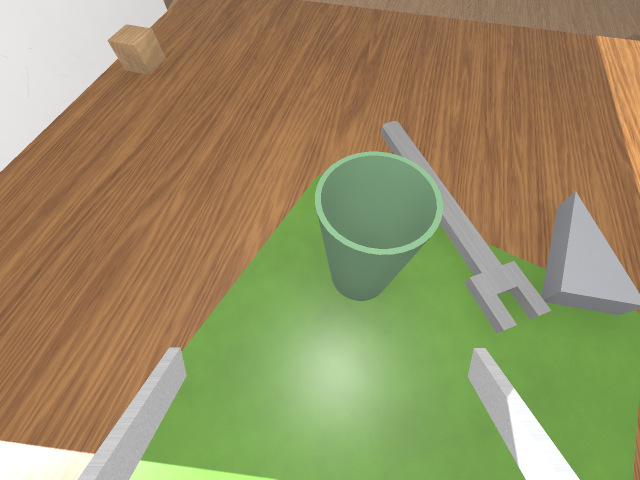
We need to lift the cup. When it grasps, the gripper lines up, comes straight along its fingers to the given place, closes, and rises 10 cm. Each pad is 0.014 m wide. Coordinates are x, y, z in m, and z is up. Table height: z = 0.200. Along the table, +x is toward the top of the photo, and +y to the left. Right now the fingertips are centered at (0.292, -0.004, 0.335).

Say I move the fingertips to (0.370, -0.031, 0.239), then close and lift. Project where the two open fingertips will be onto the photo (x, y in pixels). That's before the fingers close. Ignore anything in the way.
(290, 270) and (428, 269)

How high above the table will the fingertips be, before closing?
0.039 m

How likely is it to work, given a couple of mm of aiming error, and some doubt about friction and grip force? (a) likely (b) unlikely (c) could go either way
a

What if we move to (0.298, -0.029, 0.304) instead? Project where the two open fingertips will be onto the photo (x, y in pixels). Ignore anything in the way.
(264, 355) and (491, 355)

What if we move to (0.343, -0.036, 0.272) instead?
(290, 288) and (459, 288)

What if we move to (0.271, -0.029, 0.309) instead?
(255, 420) and (513, 421)

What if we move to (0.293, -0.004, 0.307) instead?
(210, 365) and (443, 366)

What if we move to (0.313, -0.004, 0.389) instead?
(120, 247) and (535, 246)

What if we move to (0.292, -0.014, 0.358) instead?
(184, 349) and (529, 350)
